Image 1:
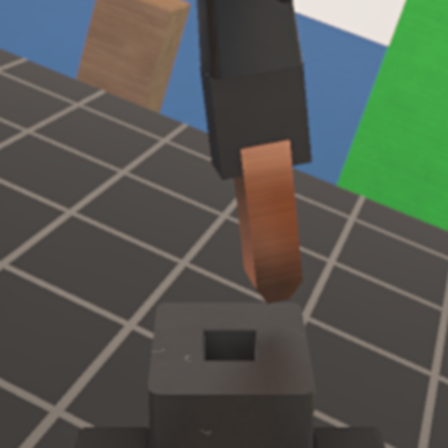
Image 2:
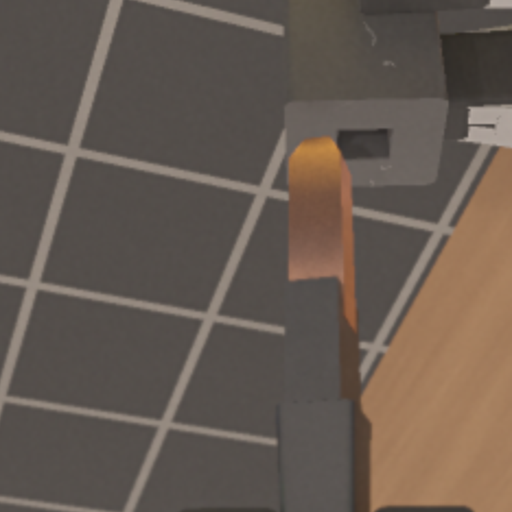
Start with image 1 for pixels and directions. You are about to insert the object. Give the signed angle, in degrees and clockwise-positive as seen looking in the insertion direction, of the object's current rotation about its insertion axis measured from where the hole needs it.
-13°
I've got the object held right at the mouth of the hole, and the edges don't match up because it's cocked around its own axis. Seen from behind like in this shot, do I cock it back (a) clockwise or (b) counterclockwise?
a
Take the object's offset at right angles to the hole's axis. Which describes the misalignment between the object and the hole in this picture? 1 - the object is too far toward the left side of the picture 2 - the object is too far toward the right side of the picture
2
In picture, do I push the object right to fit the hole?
No
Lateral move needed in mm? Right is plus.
-4.8 mm
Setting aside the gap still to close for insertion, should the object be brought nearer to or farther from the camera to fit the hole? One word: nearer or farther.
nearer
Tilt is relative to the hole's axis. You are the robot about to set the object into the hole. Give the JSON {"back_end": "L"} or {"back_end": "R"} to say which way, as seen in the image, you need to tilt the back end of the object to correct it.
{"back_end": "R"}
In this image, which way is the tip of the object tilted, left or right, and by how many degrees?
Right, 7 degrees
